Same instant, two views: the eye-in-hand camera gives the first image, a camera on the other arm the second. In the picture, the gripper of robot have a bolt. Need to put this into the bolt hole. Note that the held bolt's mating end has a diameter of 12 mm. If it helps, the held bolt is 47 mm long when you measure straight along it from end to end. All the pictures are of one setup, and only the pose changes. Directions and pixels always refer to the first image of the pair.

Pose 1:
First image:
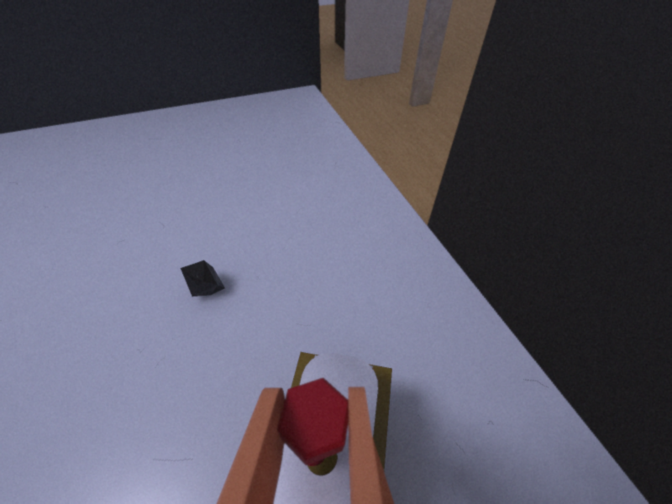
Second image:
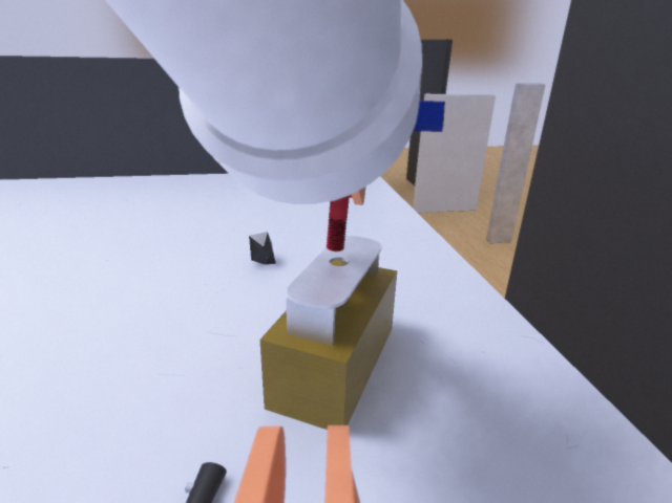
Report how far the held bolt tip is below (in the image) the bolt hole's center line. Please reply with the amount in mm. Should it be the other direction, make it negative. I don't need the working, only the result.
-1.3
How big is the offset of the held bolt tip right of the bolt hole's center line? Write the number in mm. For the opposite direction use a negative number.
-3.1
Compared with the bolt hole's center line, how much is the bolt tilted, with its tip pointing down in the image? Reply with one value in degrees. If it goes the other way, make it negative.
0
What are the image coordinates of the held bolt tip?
(313, 448)
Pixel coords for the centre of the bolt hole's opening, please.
(321, 456)
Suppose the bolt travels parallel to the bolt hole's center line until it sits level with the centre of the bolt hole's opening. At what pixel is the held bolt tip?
(314, 452)

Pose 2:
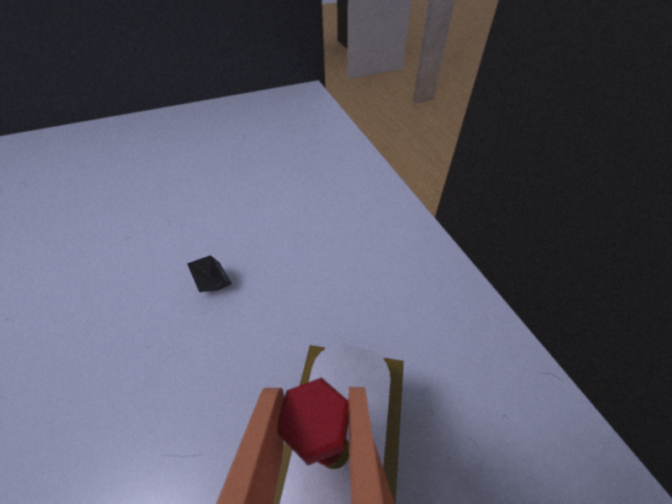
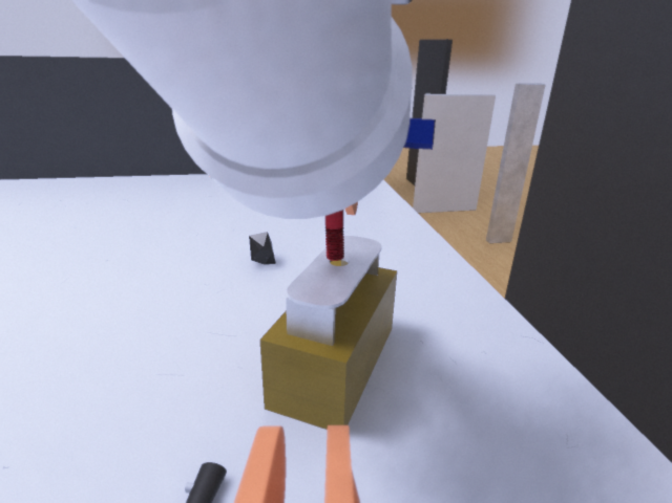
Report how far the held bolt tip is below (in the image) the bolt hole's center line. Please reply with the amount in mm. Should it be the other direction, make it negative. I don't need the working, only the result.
-0.1
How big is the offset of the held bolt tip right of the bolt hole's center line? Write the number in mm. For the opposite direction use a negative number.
-2.6
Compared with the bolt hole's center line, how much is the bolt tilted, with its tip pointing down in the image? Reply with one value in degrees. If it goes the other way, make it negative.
0
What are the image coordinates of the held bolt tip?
(326, 448)
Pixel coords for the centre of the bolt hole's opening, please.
(333, 449)
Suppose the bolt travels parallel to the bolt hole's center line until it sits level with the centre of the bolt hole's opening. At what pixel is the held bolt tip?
(327, 449)

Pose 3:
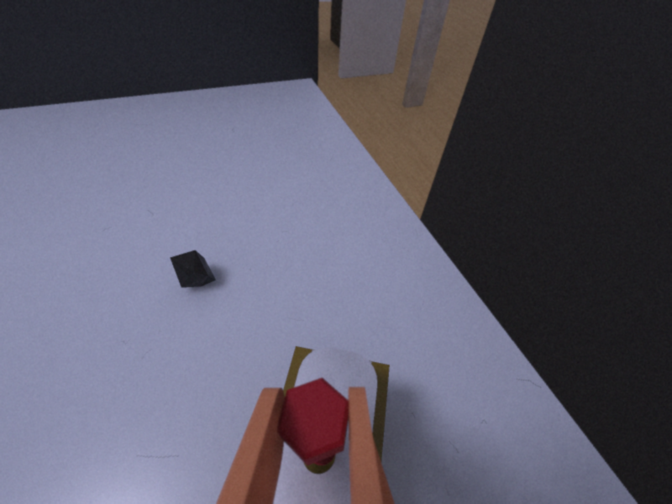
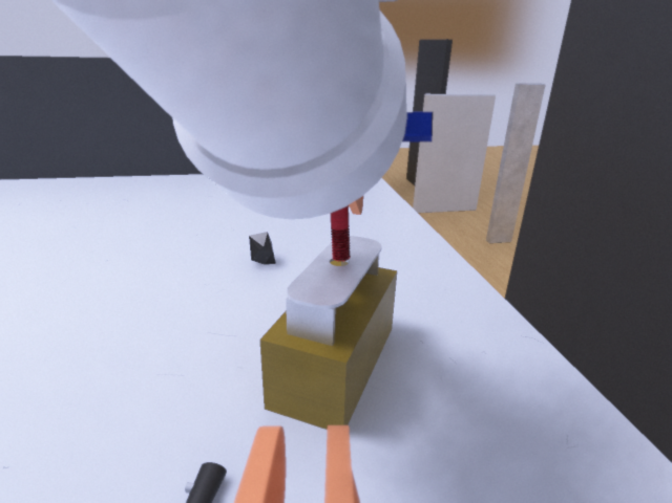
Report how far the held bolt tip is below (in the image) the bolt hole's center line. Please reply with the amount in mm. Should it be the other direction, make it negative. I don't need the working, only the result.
-1.8
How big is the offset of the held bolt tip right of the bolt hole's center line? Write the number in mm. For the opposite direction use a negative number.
1.1
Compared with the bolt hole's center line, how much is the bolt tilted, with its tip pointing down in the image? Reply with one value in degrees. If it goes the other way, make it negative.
0
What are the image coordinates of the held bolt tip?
(321, 447)
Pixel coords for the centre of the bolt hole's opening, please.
(318, 454)
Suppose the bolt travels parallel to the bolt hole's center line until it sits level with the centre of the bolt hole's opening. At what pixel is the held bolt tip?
(321, 448)

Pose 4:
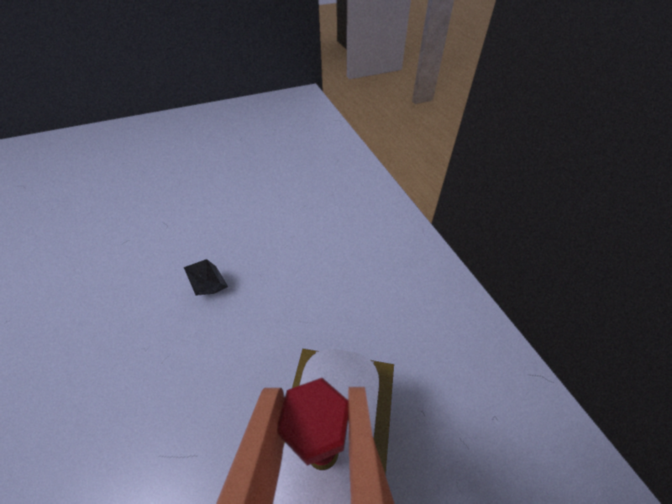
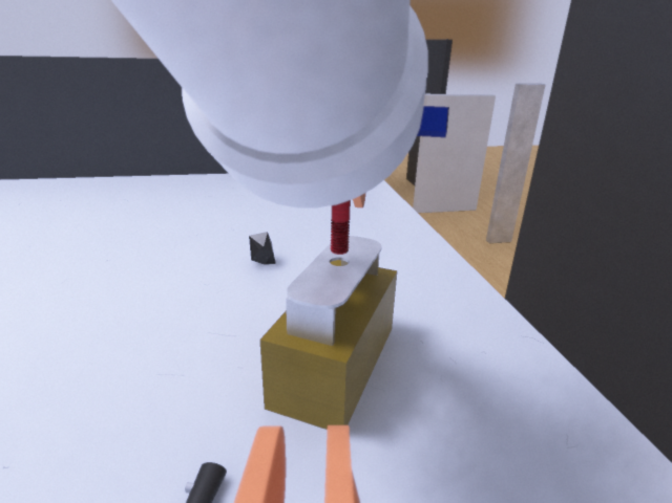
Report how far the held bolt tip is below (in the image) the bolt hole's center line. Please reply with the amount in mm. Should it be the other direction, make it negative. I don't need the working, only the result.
0.0
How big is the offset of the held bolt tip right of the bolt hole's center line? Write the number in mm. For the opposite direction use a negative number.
0.0
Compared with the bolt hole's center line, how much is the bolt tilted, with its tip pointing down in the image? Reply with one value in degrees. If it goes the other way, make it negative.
0
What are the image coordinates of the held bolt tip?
(321, 447)
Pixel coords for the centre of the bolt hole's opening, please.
(322, 451)
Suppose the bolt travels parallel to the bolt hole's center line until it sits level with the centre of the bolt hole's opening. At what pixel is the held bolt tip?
(322, 451)
